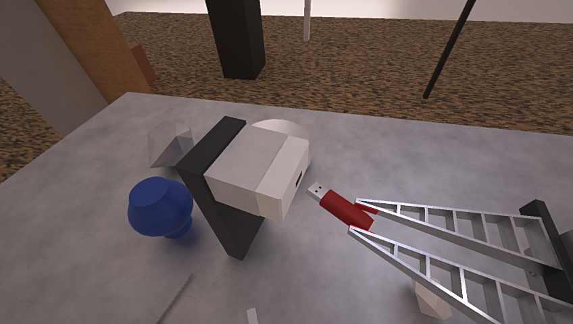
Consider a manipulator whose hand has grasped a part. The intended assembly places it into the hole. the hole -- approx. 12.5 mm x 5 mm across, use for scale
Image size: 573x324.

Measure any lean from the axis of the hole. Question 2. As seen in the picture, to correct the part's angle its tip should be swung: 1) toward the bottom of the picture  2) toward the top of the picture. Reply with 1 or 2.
1

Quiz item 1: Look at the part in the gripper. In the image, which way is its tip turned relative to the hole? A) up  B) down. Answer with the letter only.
A

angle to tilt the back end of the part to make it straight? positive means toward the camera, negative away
-5°

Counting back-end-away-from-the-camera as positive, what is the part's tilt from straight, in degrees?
-5 degrees

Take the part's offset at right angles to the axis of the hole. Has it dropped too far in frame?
Yes

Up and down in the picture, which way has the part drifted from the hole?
Down
